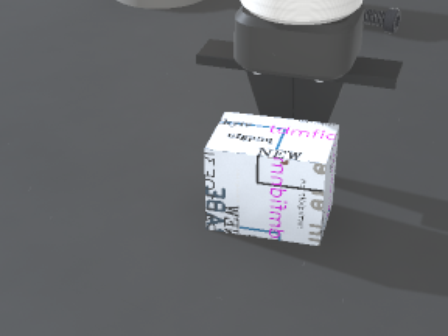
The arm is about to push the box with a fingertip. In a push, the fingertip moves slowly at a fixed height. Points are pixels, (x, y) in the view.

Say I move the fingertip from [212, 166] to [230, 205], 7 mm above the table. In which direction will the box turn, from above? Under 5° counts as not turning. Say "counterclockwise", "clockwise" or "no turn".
counterclockwise
